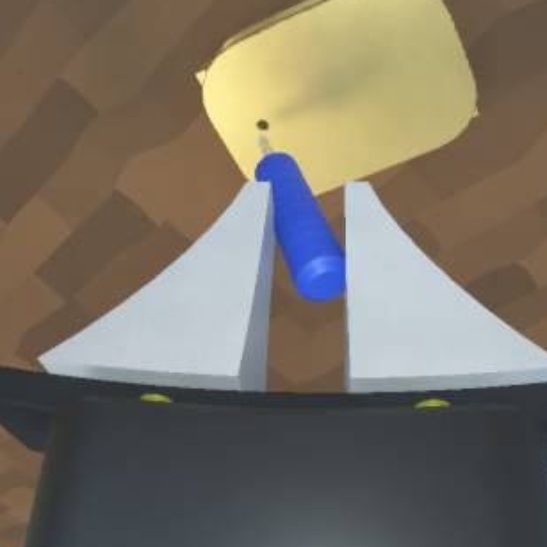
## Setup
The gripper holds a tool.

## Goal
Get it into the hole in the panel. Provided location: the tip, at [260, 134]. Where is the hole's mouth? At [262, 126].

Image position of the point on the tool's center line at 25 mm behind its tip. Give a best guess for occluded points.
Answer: [279, 178]
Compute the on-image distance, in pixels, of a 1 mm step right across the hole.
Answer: 3.5
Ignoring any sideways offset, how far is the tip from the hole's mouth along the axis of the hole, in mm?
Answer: 5.4 mm
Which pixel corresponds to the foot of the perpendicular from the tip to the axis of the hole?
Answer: [260, 134]
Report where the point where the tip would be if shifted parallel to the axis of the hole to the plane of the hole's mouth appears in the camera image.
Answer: [262, 126]
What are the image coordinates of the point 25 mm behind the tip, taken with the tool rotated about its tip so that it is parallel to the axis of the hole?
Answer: [248, 181]
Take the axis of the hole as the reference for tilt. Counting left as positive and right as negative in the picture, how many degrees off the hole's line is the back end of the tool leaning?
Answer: -16°
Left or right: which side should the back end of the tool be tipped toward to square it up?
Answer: Left
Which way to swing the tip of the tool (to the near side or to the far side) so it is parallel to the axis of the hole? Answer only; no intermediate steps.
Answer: Near side
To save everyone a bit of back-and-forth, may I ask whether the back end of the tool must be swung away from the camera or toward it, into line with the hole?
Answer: Away
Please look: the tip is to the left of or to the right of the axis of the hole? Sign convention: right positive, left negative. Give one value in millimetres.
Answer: 0.0
